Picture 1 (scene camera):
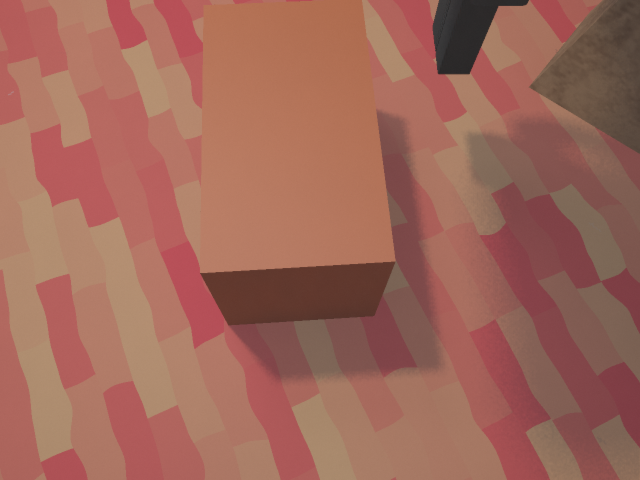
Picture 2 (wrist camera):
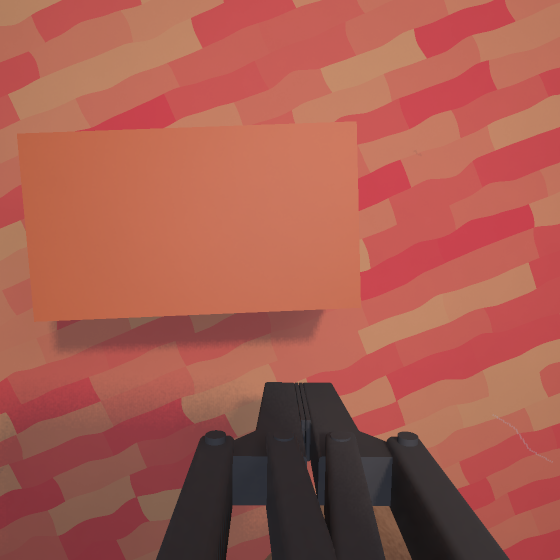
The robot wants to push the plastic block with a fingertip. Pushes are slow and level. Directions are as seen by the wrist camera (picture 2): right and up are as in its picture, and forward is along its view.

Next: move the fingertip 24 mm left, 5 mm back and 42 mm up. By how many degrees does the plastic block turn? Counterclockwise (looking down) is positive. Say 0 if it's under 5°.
0

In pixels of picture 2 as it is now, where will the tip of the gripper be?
(222, 268)

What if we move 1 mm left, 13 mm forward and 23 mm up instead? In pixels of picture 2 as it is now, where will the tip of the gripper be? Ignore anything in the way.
(293, 324)

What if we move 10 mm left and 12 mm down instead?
(265, 435)
